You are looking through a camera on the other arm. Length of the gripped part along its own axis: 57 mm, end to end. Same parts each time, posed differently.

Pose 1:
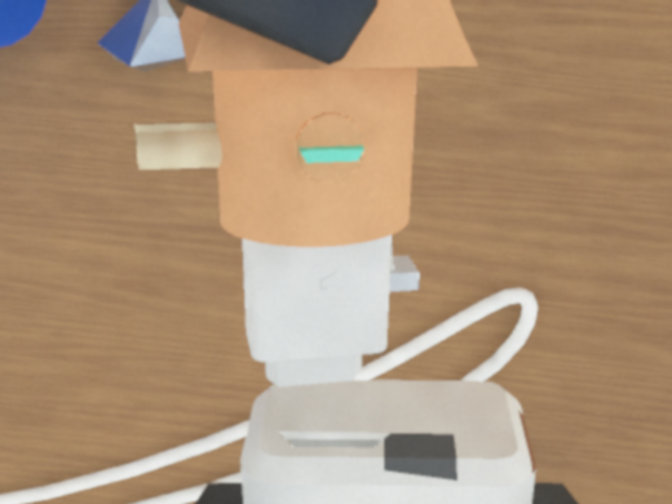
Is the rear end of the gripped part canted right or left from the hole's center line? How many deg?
1.4° right
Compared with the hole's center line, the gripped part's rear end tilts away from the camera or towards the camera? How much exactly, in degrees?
1.2° towards
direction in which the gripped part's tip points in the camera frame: [-0.02, 0.87, 0.50]

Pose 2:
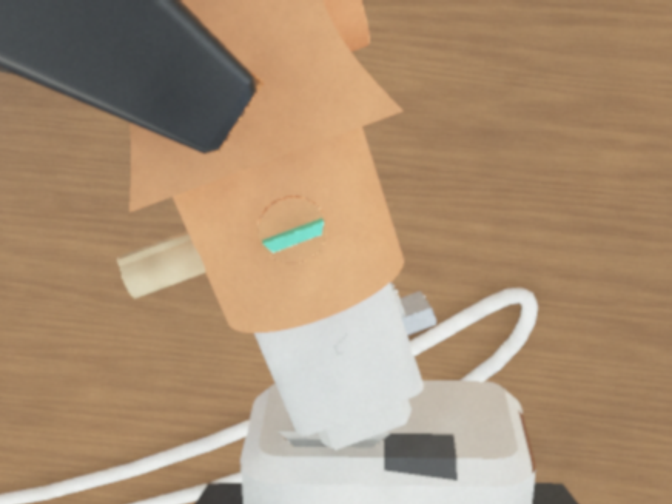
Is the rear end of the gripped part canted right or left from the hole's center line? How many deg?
17.4° left
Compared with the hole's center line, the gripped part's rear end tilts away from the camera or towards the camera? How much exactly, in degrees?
2.3° towards
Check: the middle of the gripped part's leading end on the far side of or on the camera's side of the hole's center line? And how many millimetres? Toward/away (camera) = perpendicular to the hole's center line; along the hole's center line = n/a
2.3 mm to the camera's side
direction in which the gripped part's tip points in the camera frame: [0.30, 0.82, 0.50]

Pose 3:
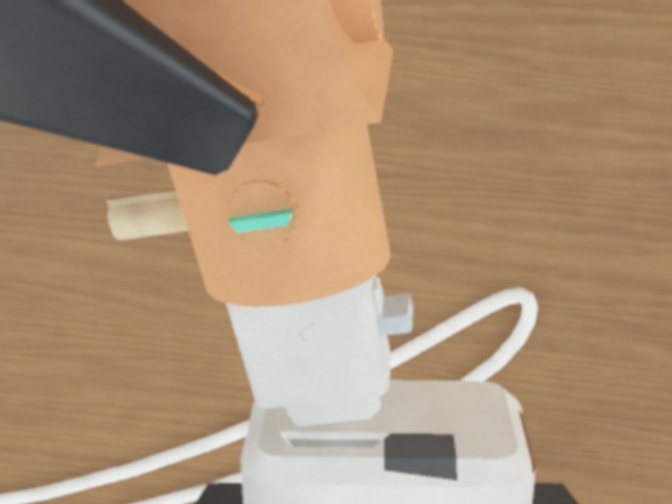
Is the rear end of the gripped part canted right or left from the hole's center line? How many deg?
10.6° left
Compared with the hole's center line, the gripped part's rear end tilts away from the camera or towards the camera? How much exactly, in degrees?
3.8° towards
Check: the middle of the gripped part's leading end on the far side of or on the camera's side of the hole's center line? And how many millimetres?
1.8 mm to the camera's side
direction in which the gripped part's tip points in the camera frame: [0.18, 0.82, 0.54]

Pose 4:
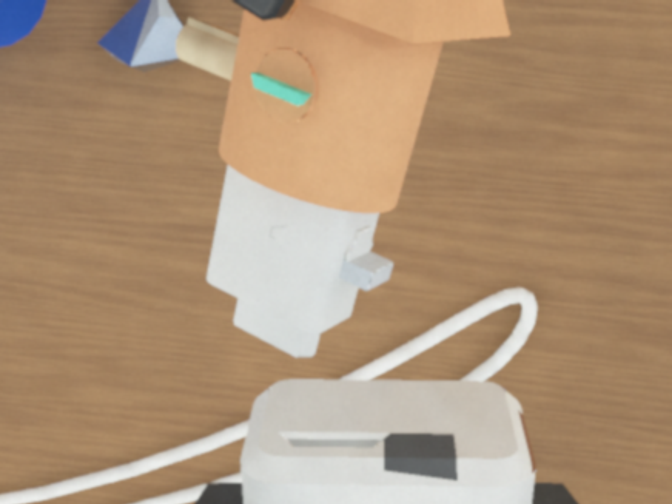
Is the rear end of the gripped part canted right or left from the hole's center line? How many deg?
14.2° right
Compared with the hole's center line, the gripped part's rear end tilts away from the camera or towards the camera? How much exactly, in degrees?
2.0° towards
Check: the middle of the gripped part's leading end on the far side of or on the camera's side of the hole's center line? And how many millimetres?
0.6 mm to the far side
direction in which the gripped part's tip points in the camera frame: [-0.25, 0.84, 0.48]

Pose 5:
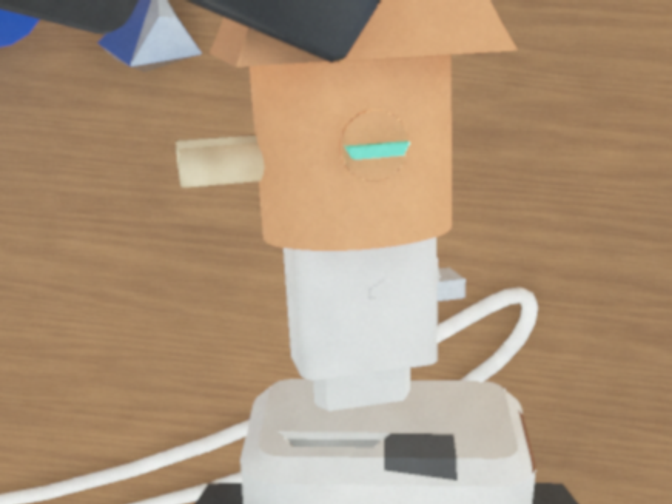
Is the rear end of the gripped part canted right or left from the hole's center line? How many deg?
2.2° left
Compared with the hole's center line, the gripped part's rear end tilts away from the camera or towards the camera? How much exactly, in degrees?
6.4° away
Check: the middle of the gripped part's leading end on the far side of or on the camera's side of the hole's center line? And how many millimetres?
4.0 mm to the camera's side
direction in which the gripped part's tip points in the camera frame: [0.04, 0.92, 0.38]

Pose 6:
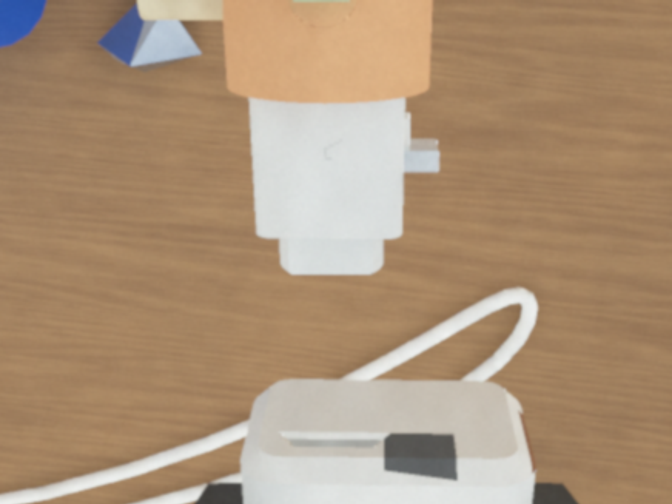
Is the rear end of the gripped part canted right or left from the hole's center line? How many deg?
0.0°
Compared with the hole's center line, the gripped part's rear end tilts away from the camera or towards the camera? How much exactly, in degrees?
0.0°
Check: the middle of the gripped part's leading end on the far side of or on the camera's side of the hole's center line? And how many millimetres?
0.0 mm
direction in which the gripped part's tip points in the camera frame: [0.00, 0.88, 0.48]

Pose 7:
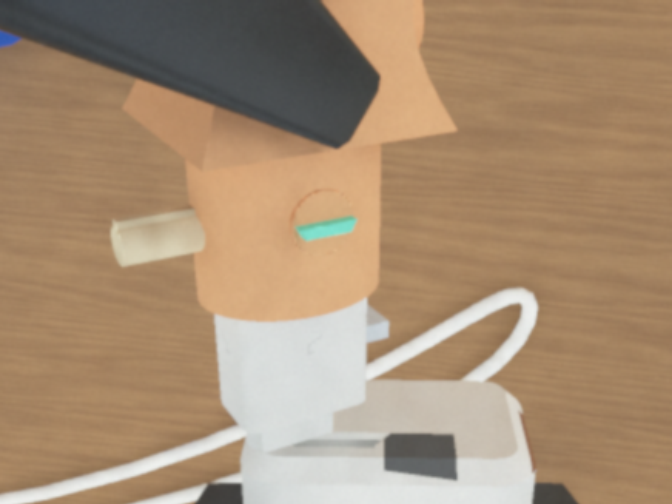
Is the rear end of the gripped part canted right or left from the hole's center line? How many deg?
0.2° right
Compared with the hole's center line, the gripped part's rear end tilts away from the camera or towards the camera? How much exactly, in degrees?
1.7° towards
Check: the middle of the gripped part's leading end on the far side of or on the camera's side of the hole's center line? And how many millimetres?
2.2 mm to the camera's side
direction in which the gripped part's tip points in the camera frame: [-0.01, 0.86, 0.51]

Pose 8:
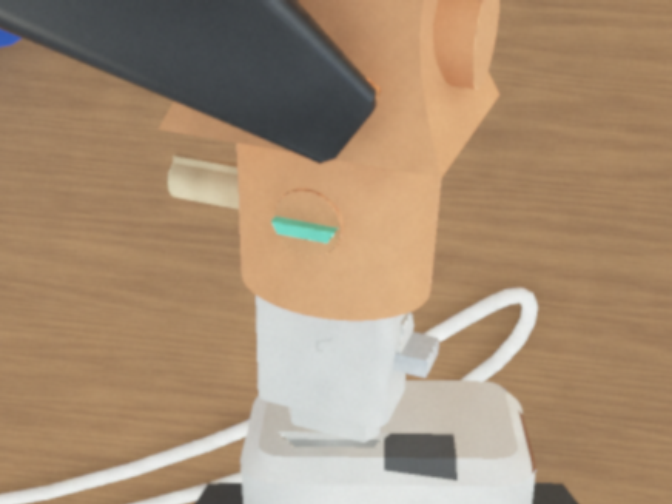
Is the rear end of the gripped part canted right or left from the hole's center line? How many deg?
2.1° right
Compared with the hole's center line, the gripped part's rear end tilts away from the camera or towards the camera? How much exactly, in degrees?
6.1° towards
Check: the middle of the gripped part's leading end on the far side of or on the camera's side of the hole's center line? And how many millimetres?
3.3 mm to the camera's side
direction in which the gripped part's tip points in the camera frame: [-0.04, 0.82, 0.57]
